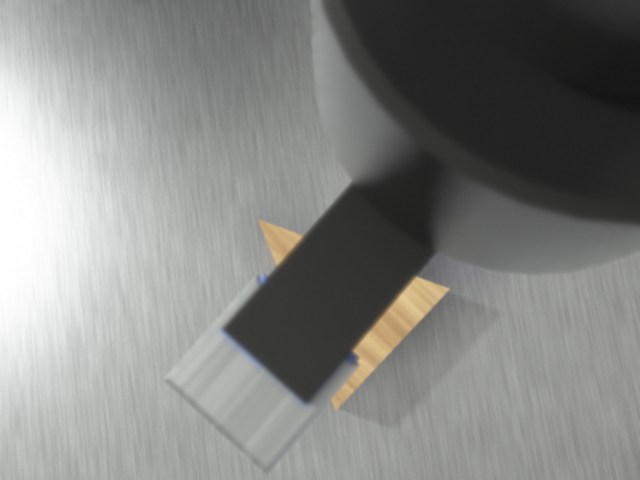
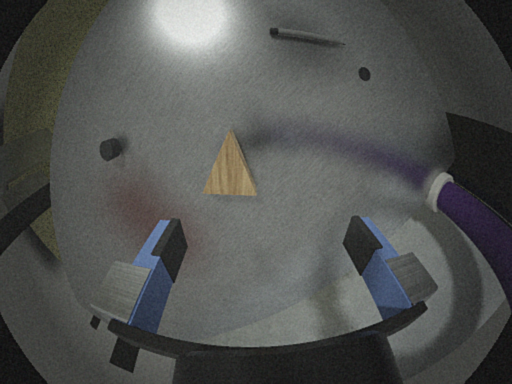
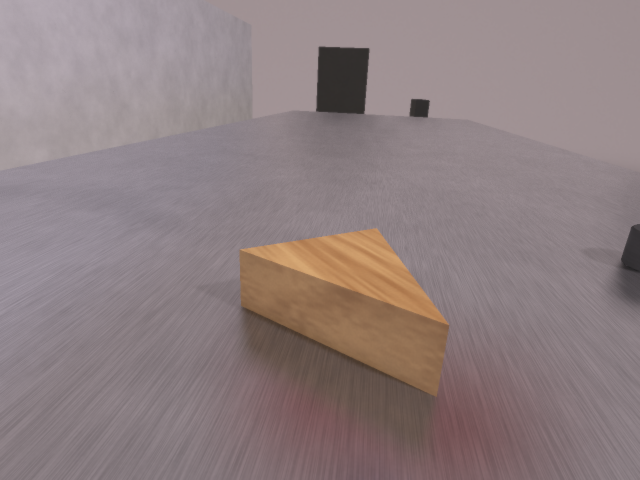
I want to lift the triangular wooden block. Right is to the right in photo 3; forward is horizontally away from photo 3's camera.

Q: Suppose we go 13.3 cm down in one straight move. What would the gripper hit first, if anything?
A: The triangular wooden block
